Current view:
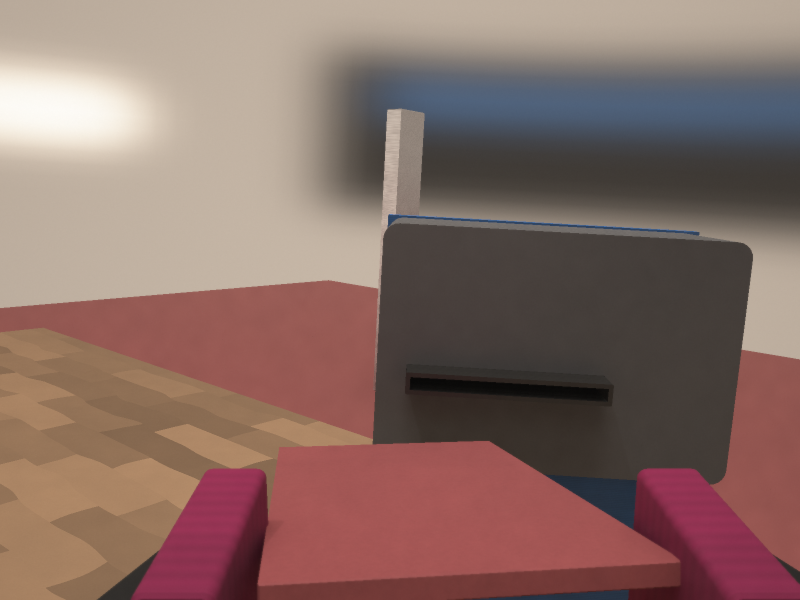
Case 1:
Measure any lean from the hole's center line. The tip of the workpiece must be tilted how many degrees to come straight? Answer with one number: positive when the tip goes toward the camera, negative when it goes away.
+9°

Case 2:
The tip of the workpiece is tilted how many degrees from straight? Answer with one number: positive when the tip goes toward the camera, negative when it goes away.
-9°

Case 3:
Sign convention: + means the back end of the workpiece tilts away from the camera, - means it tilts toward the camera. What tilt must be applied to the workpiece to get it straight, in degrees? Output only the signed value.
+9

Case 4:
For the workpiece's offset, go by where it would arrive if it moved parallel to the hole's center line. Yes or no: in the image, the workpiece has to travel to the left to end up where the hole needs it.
No

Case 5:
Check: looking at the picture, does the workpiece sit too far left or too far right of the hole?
Too far left

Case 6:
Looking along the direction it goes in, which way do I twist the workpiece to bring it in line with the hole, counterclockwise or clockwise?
Twist it 3° clockwise.

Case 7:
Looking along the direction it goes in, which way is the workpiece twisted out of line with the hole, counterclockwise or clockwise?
It's twisted 3° counterclockwise out of line.

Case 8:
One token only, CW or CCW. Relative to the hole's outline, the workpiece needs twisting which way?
CW

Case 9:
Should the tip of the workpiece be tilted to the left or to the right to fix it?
The tip should be tilted to the right.

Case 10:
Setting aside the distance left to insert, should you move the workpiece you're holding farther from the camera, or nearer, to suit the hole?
Nearer

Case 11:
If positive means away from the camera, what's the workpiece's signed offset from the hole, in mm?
+7.5 mm
